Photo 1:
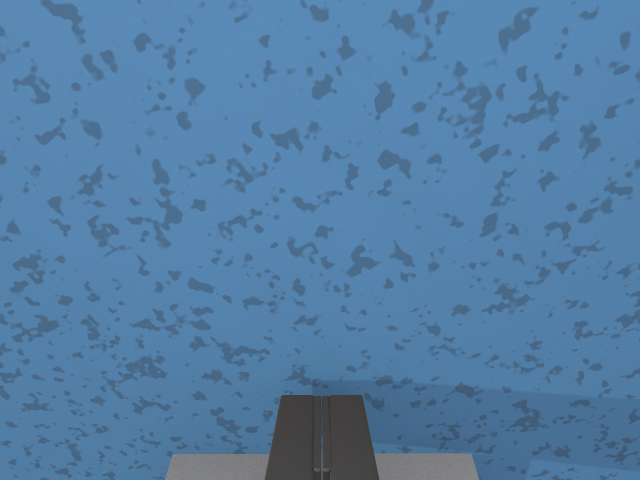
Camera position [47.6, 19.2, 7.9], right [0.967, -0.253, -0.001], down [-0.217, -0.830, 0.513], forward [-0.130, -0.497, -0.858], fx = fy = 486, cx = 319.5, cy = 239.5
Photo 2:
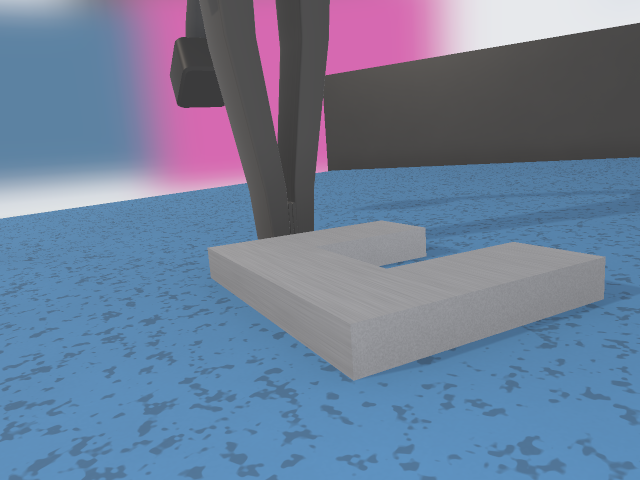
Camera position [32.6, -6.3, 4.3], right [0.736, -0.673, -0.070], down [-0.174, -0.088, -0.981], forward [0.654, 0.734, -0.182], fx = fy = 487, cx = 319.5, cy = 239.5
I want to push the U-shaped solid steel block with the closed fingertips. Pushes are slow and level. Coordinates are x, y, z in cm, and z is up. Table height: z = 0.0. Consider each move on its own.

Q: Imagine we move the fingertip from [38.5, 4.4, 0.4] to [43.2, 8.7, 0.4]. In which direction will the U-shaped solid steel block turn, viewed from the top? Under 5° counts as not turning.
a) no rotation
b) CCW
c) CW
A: c

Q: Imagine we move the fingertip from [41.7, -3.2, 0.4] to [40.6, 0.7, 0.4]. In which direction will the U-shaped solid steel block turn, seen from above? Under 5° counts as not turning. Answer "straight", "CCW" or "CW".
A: CW

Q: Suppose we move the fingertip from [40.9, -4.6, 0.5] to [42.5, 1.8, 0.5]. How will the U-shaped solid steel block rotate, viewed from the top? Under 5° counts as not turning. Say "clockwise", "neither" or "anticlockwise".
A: neither

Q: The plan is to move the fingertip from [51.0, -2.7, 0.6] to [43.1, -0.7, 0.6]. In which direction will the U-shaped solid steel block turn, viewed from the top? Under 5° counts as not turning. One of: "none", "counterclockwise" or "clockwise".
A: clockwise

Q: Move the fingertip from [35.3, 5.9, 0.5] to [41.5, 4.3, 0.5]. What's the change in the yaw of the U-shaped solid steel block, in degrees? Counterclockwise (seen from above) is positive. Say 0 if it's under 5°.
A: 0
